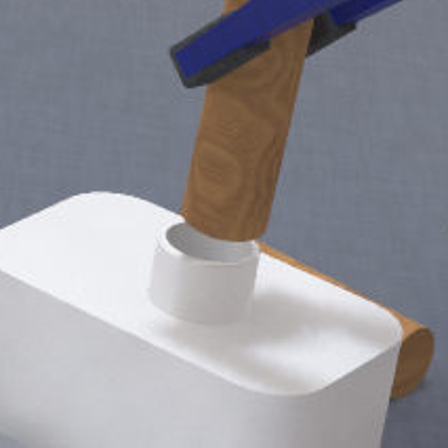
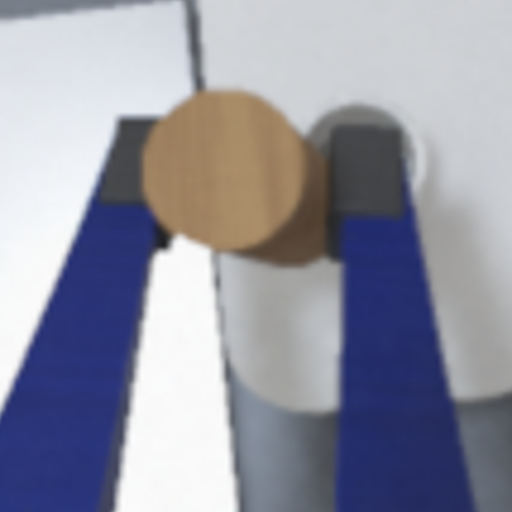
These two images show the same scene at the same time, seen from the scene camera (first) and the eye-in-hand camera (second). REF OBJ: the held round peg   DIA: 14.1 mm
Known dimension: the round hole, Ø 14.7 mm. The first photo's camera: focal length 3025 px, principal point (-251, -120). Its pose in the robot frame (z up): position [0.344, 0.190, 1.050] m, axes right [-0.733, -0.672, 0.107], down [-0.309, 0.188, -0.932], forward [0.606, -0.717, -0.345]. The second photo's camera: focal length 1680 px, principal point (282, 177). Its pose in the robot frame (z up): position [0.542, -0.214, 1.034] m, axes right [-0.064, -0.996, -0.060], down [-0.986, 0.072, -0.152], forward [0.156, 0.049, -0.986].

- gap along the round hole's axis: 9.7 mm
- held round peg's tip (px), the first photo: (224, 218)
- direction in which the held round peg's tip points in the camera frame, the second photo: [0.11, 0.08, 0.99]
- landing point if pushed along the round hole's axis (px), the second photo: (294, 219)
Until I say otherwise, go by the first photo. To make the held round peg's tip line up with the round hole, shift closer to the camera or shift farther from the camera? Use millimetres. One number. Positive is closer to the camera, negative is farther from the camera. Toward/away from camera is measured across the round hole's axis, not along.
-10.5
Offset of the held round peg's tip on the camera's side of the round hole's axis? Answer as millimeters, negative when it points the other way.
10.5
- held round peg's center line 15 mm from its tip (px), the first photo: (241, 139)
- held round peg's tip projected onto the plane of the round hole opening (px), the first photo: (214, 271)
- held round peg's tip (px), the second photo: (290, 208)
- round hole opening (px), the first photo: (209, 241)
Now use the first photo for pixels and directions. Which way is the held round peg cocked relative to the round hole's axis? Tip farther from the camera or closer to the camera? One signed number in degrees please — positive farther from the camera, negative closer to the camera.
5
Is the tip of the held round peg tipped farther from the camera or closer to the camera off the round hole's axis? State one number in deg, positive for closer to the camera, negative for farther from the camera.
-5
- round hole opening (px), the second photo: (357, 161)
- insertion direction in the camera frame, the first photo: [-0.11, 0.93, 0.35]
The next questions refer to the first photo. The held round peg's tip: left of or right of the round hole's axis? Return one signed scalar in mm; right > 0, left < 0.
1.7
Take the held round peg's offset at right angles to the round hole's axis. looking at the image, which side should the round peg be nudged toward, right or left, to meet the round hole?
left
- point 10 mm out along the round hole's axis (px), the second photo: (356, 147)
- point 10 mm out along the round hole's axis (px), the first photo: (218, 188)
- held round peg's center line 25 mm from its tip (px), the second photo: (264, 193)
